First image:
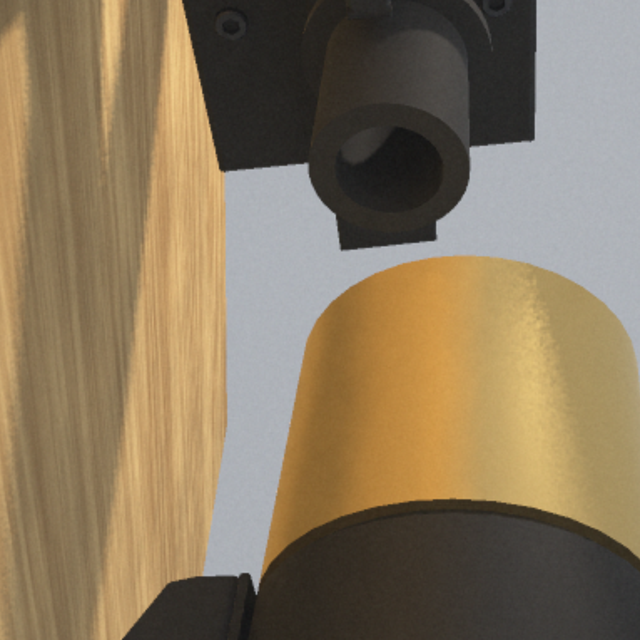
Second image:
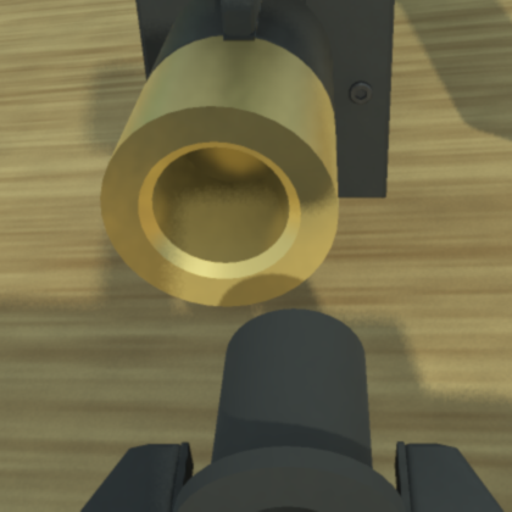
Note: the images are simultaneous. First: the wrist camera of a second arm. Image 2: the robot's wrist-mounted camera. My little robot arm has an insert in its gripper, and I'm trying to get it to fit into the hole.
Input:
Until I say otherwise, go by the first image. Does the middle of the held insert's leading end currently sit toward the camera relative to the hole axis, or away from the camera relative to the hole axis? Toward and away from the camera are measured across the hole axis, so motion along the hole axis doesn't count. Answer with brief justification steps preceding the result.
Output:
The first image: leading end at [389, 170], hole at [469, 379]
The second image: leading end at [295, 361], hole at [219, 214]
Let g be the gap along the axis, d the offset away from the first image's camera, and s the offset to the right in the first image
s ≈ -9.0 mm
In the first image it looks 19.5 mm out along the axis: 0.75 g - 0.66 d - 0.04 s = 19.5
In the second image it looks 11.4 mm across the axis (right is positive): -0.94 d - 0.34 s = 11.4
Solving: g = 17.7 mm, d = -8.9 mm
=> Toward
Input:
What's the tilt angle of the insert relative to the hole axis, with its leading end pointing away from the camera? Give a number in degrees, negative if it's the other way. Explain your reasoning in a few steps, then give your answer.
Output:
Leading end at [389, 170]
20 mm back along its center line: [397, 59]
If it were straight, that would be at [404, 59]
The difference has a component of 0.9 px away from the camera
At about 7.8 px/mm, that's 0.9 / 7.8 = 0.1 mm
Its back end leans asin(0.1 / 20) = 0° that way
=> 0
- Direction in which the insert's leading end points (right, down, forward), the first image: [0.02, 0.65, -0.76]
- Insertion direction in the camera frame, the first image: [-0.02, 0.65, -0.76]
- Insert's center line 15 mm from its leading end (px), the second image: [291, 477]
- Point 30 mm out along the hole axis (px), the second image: [184, 390]
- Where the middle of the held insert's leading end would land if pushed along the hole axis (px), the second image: [299, 264]
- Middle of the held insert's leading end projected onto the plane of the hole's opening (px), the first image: [371, 300]
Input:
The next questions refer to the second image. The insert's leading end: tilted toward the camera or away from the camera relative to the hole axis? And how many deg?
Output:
Toward, 2°
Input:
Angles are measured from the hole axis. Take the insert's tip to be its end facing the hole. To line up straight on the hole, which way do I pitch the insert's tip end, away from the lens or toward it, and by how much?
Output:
Away from the lens, 2°
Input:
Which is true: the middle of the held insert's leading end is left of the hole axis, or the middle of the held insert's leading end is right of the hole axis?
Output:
Right
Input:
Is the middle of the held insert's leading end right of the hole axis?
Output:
Yes
